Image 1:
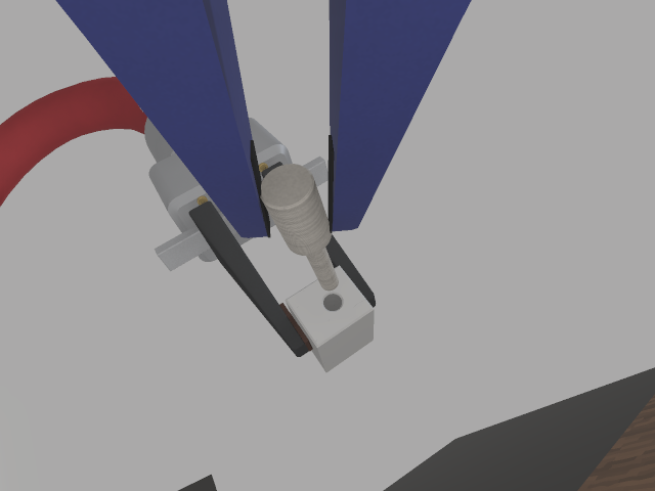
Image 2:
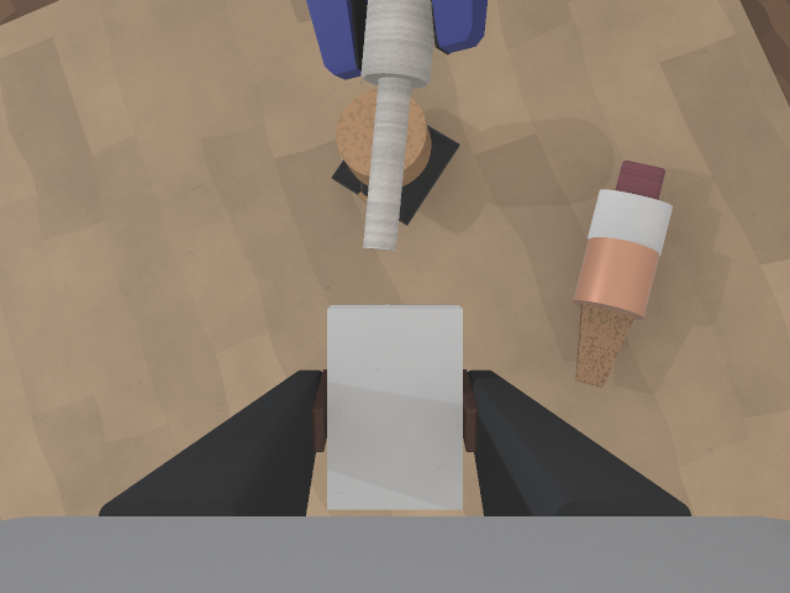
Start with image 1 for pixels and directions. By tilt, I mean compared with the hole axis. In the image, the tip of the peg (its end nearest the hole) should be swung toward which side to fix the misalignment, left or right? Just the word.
left
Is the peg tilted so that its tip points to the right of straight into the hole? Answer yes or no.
yes
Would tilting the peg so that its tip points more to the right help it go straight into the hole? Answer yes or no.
no
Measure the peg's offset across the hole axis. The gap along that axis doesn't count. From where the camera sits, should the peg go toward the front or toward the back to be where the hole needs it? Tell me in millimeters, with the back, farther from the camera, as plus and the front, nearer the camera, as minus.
-2.7 mm
